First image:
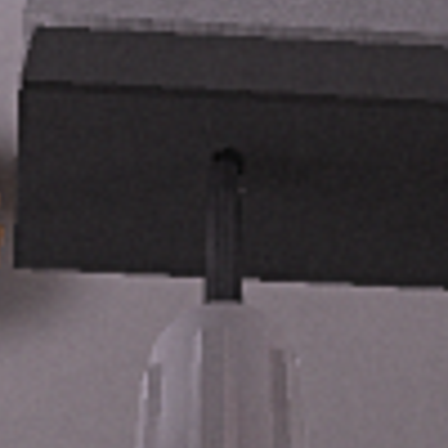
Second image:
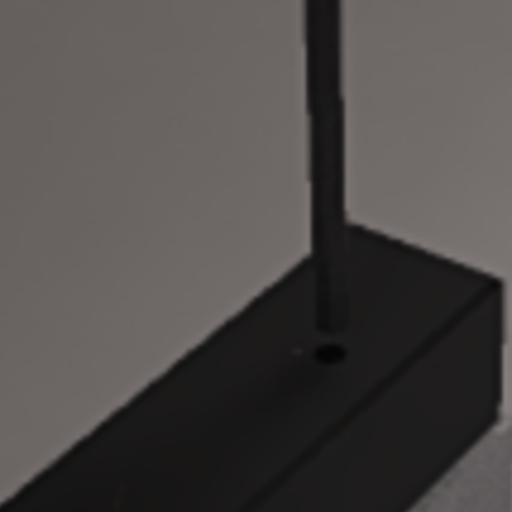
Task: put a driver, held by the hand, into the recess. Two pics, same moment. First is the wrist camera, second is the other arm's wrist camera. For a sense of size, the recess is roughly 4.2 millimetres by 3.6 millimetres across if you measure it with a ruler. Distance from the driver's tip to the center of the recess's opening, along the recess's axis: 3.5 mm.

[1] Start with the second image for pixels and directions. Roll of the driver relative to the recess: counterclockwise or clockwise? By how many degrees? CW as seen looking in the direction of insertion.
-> Hard to tell from this view: somewhere between 11° clockwise and 22° counterclockwise. A closer look or another angle would help.
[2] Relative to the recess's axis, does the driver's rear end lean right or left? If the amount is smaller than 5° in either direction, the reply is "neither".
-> neither
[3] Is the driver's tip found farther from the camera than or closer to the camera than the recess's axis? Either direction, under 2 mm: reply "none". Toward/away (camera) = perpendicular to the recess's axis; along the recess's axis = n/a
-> none
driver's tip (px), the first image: [223, 174]
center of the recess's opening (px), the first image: [228, 162]
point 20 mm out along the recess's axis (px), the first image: [229, 227]
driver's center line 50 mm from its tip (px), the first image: [223, 364]
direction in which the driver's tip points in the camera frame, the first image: [0.00, -0.23, 0.97]
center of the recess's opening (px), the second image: [330, 353]
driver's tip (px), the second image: [331, 326]
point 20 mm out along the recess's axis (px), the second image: [325, 206]
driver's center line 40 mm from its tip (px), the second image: [322, 7]
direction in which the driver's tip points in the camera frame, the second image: [0.05, 0.78, 0.63]
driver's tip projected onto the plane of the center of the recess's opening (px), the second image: [332, 350]
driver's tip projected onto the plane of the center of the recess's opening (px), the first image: [223, 163]
